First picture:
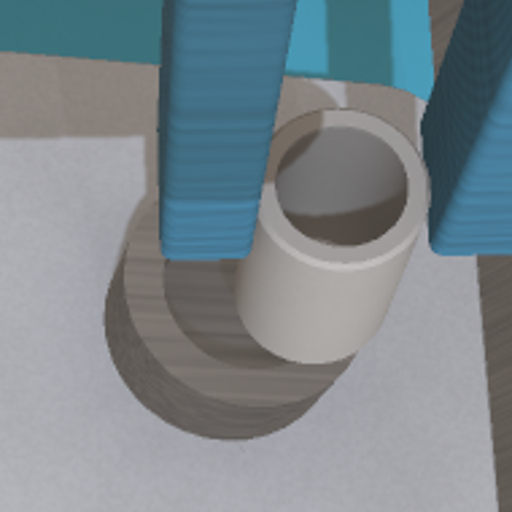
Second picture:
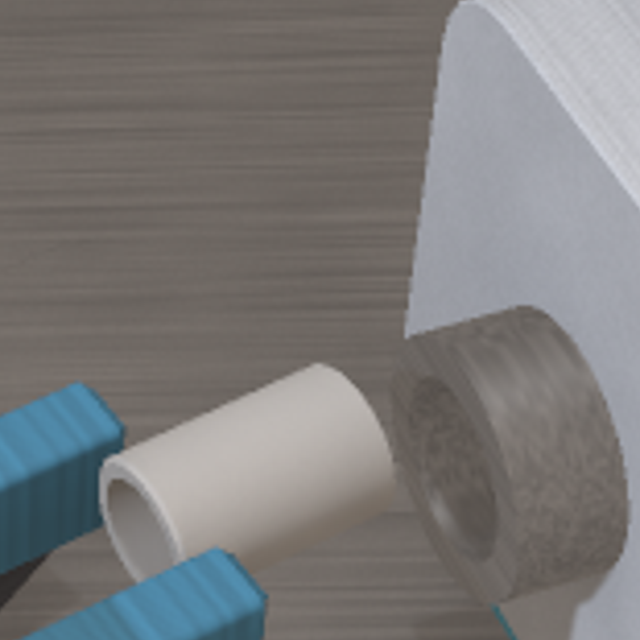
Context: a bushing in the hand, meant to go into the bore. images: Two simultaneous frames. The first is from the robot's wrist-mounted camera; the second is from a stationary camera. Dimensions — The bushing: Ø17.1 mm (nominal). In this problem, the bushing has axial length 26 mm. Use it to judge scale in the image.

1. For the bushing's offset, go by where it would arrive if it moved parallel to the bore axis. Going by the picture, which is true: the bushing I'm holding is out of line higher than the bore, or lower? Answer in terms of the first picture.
lower
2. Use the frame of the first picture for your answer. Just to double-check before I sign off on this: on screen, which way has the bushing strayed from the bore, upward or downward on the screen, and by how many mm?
Downward, 4.9 mm
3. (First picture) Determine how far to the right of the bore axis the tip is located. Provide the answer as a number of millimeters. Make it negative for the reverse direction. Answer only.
4.0
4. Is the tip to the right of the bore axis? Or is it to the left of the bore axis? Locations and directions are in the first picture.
right
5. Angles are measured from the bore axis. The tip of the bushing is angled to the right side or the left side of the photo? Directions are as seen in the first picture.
It is angled to the right side.
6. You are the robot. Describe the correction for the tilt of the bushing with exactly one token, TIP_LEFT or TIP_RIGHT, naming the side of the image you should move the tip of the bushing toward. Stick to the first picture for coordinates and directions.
TIP_LEFT
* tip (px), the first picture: (311, 290)
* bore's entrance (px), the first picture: (248, 286)
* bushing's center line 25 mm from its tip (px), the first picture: (340, 188)
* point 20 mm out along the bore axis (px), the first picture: (299, 210)
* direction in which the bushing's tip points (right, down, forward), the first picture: [0.01, 0.28, 0.96]
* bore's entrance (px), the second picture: (452, 469)
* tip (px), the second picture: (346, 439)
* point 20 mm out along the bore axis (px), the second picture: (277, 519)
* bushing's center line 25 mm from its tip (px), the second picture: (145, 532)
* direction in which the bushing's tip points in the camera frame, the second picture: [0.88, -0.36, 0.31]
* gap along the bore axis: 10.8 mm
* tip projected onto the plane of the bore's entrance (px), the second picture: (440, 412)
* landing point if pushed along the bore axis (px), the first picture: (283, 327)
